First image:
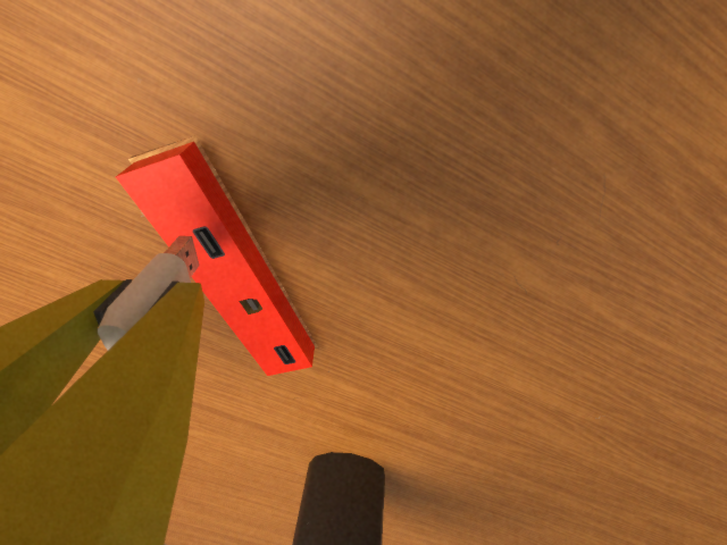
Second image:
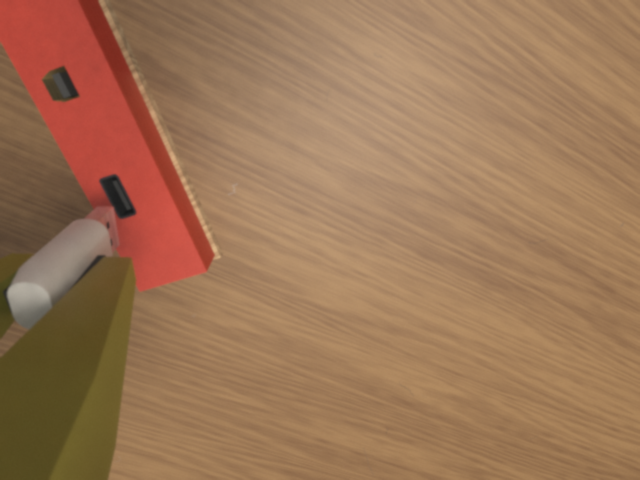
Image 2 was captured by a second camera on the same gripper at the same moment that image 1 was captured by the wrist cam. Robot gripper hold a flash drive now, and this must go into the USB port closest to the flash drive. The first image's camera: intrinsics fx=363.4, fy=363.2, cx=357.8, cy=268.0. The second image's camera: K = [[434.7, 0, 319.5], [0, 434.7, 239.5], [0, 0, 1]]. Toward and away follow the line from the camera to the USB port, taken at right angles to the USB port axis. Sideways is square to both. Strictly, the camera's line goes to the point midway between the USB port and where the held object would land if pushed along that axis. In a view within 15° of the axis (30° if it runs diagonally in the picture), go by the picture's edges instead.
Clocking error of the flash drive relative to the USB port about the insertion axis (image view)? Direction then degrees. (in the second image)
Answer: CW 20 deg
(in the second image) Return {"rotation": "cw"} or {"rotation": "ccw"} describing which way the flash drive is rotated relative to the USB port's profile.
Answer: {"rotation": "cw"}
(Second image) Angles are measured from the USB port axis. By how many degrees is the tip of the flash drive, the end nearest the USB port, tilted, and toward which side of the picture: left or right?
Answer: 3° to the left
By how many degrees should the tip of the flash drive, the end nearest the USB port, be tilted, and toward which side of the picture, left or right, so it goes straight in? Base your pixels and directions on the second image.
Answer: 3° to the right
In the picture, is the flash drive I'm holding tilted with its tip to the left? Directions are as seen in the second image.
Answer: Yes
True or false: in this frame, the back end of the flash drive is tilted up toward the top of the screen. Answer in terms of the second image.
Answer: False
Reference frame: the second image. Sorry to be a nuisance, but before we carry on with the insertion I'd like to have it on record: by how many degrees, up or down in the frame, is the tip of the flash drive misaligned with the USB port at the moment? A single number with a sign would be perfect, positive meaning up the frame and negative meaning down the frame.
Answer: +2°
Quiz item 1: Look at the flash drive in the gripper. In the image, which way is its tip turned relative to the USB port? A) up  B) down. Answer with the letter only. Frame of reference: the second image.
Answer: A
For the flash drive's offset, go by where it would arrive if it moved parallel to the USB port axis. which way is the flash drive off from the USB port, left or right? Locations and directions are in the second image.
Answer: right
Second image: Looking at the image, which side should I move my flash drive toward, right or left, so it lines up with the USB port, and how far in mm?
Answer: Left, 1.4 mm
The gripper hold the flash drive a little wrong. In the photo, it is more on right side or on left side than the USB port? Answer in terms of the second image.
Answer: Right side
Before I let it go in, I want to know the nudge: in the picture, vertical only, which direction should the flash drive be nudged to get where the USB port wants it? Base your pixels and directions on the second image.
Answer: Up
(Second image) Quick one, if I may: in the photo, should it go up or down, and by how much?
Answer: Up, 4.8 mm
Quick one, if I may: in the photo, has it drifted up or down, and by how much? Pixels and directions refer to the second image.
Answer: Down, 4.8 mm
